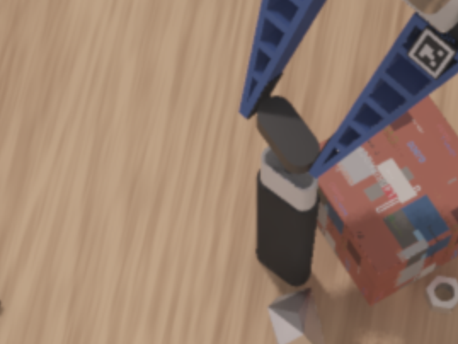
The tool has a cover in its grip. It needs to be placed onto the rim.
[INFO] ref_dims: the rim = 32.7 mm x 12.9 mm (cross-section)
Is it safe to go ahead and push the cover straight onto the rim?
No. Swing the cover's top 3 deg to the left and 11 deg away from the viewer, pivoting on its bottom. Twist it 15 deg anticlockwise, as seen from its top. Shift the cover 2 mm to the right and 4 mm toward the viewer. Then push it straight on.

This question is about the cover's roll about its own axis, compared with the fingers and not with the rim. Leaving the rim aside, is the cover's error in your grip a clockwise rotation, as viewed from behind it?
Yes
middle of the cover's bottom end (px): [286, 139]
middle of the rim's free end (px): [289, 168]
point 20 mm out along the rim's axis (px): [290, 149]
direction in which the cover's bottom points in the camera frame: [-0.06, 0.10, 0.99]
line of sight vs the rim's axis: 27 deg
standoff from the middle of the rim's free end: 21 mm
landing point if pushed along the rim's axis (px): [285, 160]
